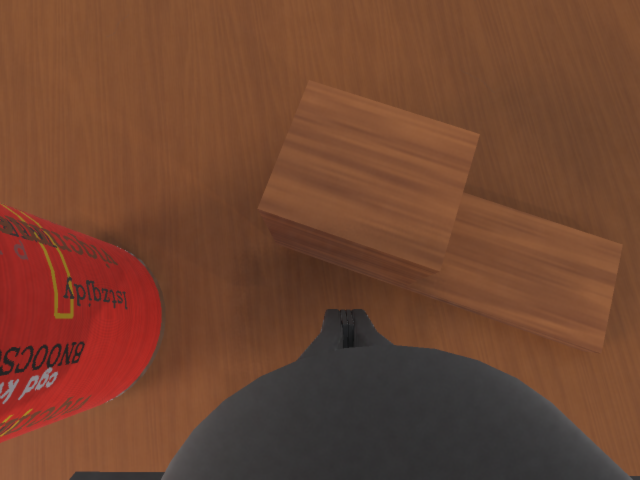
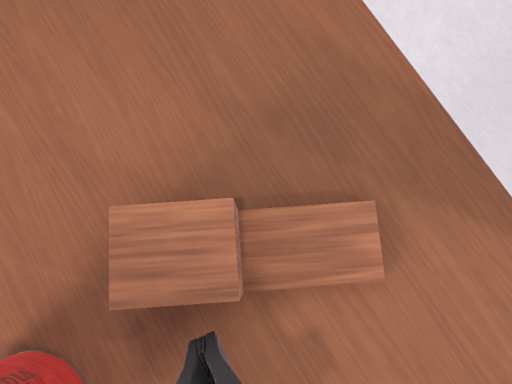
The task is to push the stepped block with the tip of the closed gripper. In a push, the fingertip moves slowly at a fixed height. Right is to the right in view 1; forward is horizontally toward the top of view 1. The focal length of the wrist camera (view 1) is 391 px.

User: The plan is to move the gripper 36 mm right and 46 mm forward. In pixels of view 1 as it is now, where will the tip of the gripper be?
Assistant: (430, 221)

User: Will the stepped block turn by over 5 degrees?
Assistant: Yes.

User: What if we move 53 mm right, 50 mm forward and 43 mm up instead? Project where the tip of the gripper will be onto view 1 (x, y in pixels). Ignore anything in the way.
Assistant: (527, 173)
